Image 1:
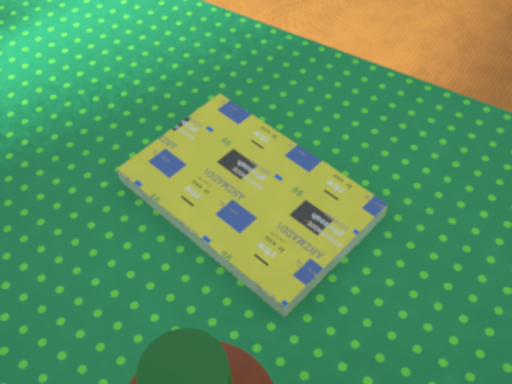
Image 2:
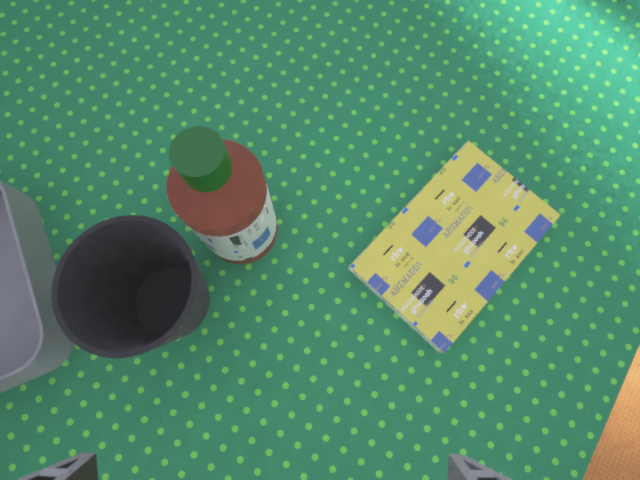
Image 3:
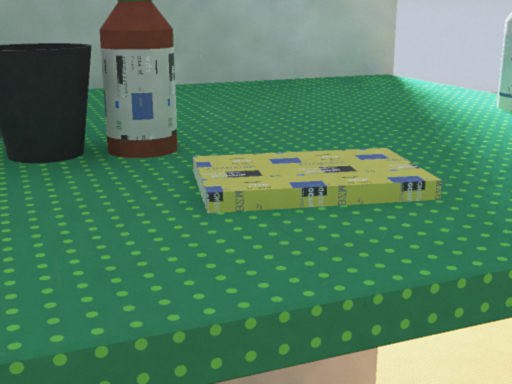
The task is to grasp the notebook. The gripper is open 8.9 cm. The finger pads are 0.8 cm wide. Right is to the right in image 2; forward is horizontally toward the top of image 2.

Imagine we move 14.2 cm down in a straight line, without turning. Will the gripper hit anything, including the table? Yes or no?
No
